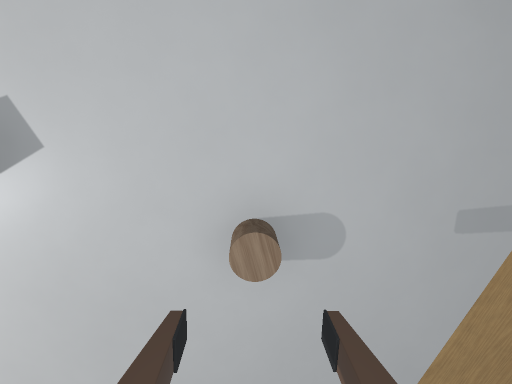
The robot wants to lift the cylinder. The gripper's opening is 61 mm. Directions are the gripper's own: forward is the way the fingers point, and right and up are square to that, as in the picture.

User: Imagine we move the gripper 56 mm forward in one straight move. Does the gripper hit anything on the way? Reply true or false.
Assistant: false
